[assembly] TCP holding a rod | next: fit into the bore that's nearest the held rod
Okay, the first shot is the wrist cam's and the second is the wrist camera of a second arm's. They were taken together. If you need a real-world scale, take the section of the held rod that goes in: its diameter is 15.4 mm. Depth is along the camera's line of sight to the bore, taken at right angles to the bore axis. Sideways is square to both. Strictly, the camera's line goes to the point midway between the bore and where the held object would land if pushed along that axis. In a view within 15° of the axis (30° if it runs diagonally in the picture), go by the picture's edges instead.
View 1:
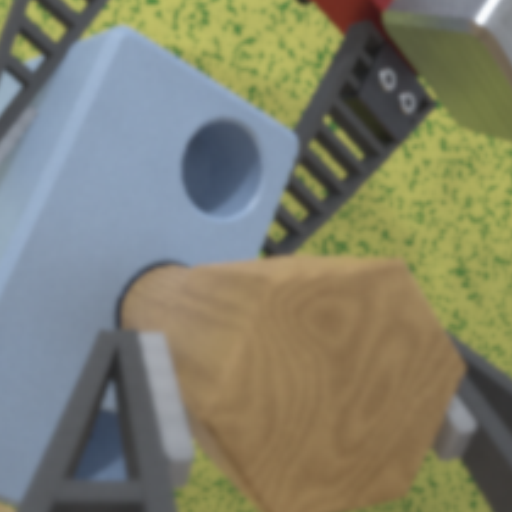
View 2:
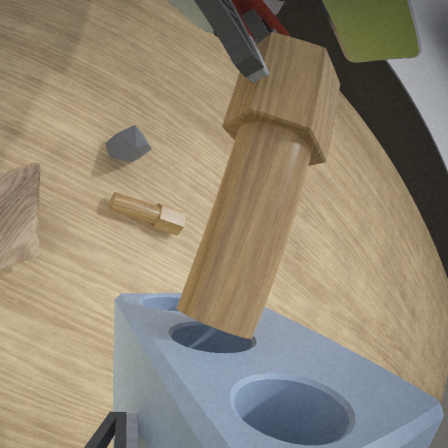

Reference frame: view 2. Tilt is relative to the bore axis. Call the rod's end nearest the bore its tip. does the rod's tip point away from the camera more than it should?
no
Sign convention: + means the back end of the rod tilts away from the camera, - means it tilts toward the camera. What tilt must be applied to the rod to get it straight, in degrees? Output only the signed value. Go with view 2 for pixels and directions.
-11
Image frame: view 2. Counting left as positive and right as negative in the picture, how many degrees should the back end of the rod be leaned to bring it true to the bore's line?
15°
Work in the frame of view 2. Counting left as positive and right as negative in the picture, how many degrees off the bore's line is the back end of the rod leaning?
-15°
